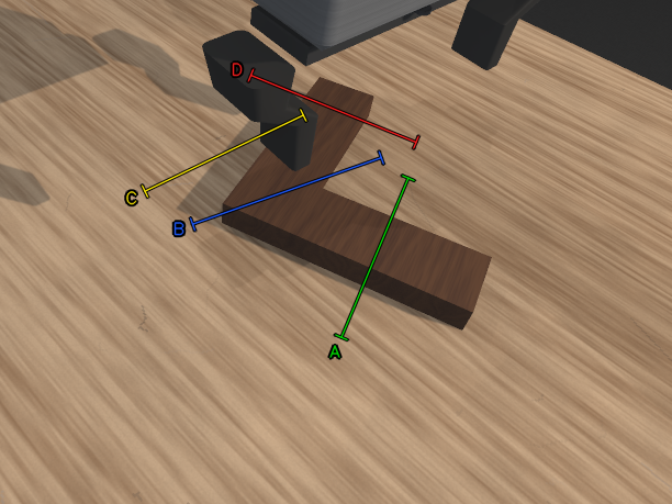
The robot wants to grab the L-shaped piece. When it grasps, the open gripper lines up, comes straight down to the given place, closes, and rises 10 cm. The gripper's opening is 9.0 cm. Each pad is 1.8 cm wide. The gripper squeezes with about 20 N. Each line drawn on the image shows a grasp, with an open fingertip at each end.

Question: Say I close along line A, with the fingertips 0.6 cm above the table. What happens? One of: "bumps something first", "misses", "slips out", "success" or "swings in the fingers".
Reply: success
